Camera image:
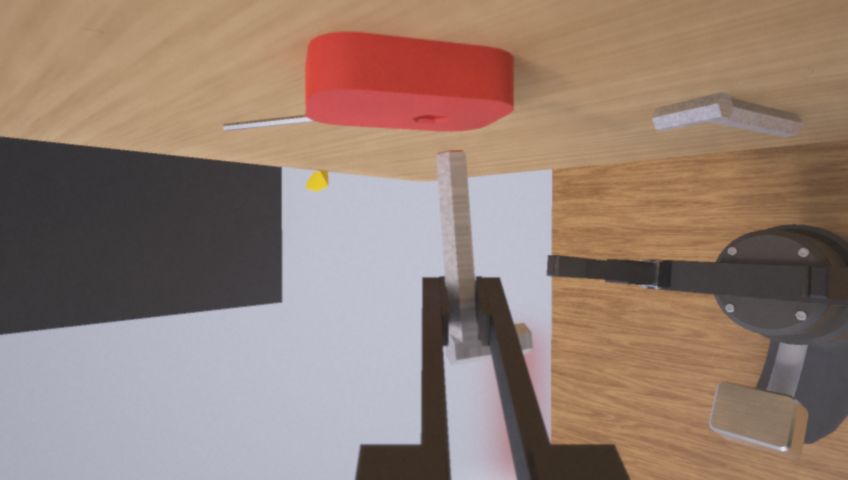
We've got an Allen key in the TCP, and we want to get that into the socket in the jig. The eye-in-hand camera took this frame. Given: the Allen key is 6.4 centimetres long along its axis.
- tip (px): (451, 152)
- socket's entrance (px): (431, 119)
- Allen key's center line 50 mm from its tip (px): (462, 316)
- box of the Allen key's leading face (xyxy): [438, 150, 463, 155]
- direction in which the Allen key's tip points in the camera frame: [-0.07, -1.00, 0.00]
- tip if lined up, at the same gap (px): (431, 155)
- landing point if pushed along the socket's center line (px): (451, 116)
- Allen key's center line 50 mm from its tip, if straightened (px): (450, 316)
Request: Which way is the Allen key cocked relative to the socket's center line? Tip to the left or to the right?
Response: left
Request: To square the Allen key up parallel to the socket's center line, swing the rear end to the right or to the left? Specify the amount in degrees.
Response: left, 4°
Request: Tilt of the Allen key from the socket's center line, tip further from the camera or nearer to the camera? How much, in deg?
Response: further, 1°
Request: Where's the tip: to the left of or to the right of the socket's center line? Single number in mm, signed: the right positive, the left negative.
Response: 6.1
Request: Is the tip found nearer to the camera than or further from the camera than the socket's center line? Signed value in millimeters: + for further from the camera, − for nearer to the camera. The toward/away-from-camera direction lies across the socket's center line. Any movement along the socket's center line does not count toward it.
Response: -4.6
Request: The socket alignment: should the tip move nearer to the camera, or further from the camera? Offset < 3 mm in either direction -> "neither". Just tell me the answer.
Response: further
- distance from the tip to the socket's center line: 7.7 mm
